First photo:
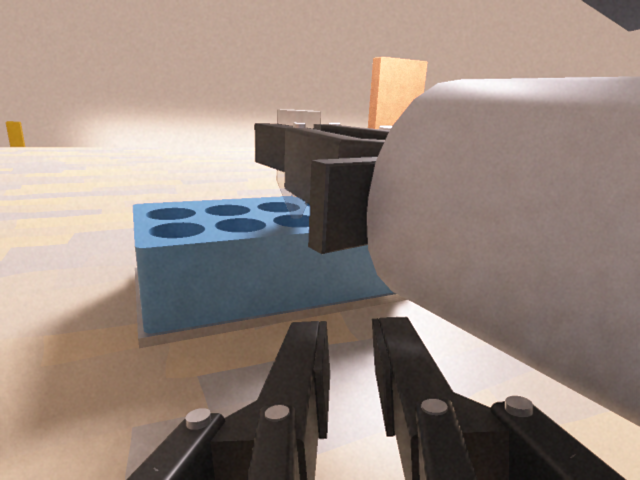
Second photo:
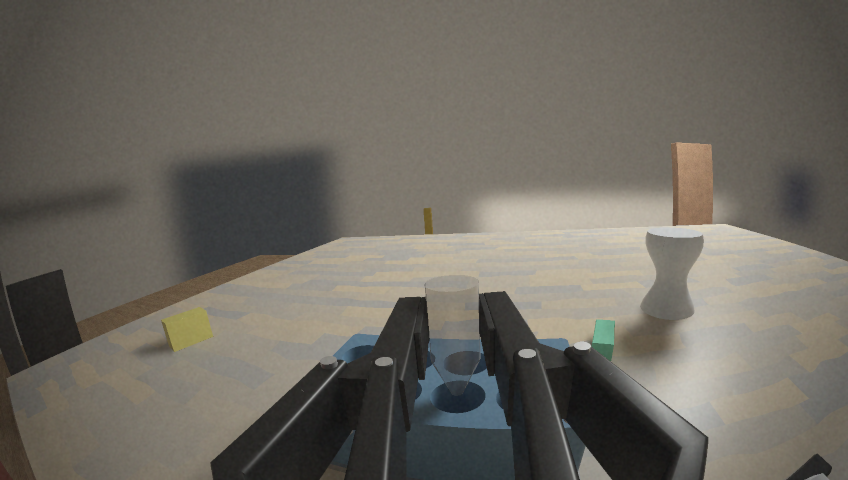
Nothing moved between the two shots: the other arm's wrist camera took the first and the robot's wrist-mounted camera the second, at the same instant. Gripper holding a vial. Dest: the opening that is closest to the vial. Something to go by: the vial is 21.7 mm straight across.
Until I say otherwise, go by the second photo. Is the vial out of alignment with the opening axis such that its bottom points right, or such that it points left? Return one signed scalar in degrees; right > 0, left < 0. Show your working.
Bottom at (457, 392)
50 mm back along its center line: (452, 292)
If it were straight, that would be at (452, 292)
The difference has a component of 0.1 px right
At about 2.49 px/mm, that's 0.1 / 2.49 = 0.0 mm
Its upper end leans asin(0.0 / 50) = 0° that way
=> 0
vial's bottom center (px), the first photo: (296, 217)
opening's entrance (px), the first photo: (297, 220)
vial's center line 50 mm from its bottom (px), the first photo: (299, 119)
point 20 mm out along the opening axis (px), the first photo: (298, 183)
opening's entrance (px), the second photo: (457, 395)
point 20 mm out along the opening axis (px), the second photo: (456, 360)
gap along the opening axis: 1.8 mm
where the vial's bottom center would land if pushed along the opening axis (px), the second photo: (457, 395)
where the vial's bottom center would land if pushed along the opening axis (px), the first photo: (296, 220)

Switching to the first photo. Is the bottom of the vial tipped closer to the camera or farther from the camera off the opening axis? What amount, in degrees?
0°

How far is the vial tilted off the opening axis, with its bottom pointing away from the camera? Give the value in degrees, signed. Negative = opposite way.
0
